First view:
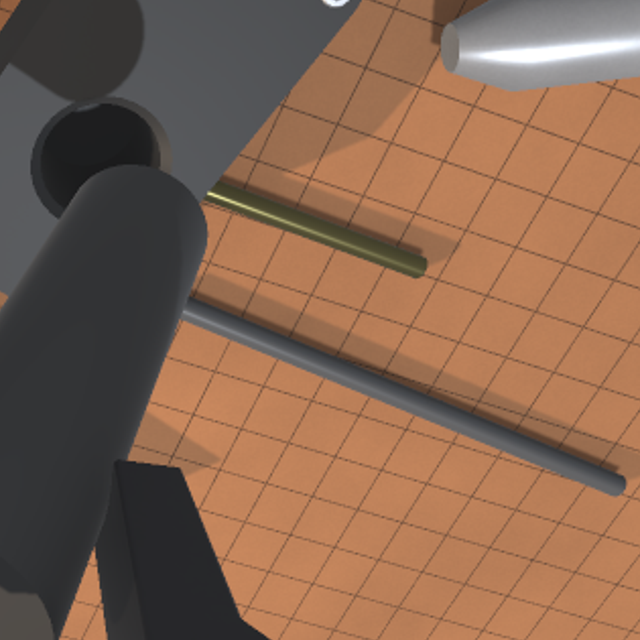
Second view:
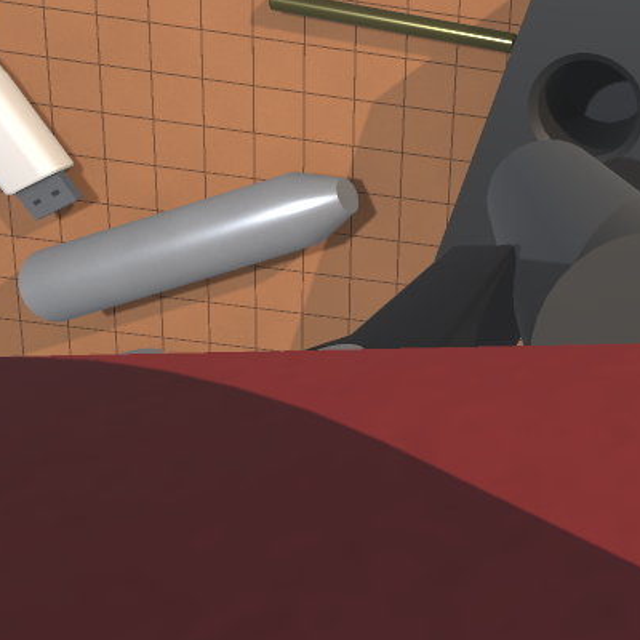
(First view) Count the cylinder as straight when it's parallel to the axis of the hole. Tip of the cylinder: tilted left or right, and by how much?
Right by 21°
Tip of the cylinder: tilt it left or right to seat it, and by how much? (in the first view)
Left by 21°
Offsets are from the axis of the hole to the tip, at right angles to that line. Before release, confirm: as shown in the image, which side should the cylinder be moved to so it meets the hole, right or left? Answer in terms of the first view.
Left
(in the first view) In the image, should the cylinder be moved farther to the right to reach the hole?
No
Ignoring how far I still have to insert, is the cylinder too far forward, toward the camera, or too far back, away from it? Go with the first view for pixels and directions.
It's too far forward.
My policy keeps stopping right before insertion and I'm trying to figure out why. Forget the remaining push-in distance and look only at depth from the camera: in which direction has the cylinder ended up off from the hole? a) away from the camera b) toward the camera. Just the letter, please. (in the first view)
b
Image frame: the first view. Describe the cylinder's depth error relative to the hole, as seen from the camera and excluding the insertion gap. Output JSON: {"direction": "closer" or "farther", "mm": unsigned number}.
{"direction": "closer", "mm": 4.7}
